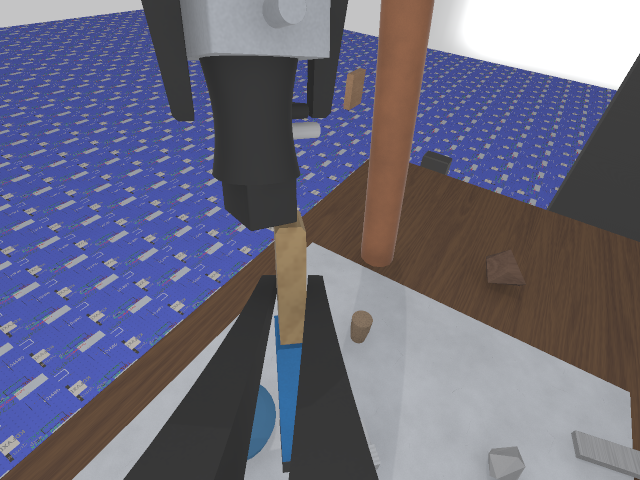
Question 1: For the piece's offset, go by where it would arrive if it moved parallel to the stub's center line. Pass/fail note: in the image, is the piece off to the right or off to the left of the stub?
Off to the left

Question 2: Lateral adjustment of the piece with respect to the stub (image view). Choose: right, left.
Right

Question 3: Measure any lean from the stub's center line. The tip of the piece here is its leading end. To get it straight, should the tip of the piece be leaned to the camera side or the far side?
Lean it 3° to the far side.

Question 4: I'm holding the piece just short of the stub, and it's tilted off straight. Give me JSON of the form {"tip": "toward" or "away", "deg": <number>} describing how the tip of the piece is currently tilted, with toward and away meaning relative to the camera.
{"tip": "toward", "deg": 3}

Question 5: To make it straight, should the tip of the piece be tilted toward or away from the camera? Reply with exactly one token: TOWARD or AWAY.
AWAY

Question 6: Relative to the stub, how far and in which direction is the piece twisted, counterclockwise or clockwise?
It's twisted 22° counterclockwise.

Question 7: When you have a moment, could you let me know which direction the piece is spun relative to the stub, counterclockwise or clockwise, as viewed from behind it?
Counterclockwise

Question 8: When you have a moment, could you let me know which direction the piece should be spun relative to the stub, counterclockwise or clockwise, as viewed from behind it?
Clockwise

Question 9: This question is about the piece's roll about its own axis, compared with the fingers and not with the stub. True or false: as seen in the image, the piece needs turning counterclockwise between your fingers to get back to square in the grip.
False

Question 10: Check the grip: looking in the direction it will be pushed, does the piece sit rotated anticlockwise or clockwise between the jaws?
It sits rotated anticlockwise between the jaws.
